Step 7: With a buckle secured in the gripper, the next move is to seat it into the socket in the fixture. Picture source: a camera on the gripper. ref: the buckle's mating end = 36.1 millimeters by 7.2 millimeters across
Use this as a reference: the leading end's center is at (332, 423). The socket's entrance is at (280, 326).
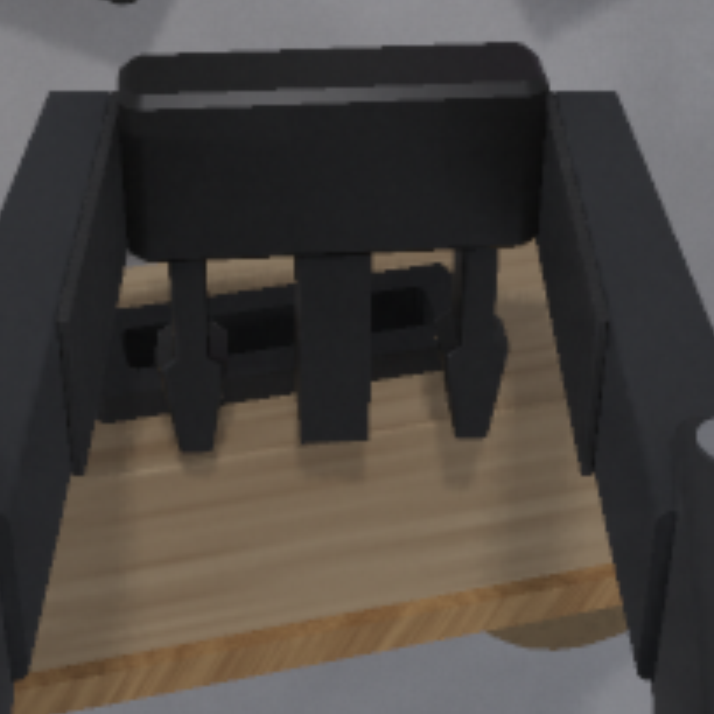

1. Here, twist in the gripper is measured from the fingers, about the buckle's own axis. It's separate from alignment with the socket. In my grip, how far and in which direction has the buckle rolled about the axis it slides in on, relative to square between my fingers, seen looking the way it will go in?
4° counterclockwise

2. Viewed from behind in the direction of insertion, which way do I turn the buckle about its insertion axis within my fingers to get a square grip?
Clockwise

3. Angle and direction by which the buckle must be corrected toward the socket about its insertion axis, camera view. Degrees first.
10° counterclockwise

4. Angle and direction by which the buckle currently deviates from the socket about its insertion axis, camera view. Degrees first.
10° clockwise

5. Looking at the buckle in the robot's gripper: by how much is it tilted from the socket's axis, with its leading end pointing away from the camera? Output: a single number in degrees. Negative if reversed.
0

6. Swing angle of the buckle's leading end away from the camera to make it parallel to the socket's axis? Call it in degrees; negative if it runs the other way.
0

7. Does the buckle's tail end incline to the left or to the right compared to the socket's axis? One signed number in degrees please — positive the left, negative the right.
0

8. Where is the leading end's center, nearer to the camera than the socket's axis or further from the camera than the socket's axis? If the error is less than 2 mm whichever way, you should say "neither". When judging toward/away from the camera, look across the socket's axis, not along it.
Nearer

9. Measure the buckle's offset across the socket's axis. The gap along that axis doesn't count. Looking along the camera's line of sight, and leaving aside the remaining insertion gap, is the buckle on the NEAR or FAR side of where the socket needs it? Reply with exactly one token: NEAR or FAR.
NEAR

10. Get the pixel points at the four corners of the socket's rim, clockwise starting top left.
(118, 329), (421, 285), (441, 322), (128, 370)

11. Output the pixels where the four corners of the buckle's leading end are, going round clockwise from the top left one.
(179, 409), (478, 395), (489, 438), (179, 453)

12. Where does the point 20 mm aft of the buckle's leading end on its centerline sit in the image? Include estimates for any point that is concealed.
(332, 267)

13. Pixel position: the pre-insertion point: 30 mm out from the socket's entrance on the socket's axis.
(276, 99)

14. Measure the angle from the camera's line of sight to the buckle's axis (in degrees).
51

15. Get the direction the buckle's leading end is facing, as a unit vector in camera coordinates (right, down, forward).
[0.00, 0.86, 0.50]

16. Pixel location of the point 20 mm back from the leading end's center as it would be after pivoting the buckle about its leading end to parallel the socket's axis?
(332, 267)

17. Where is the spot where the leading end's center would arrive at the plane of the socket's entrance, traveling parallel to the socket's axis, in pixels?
(332, 433)

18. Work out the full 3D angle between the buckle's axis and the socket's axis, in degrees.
0
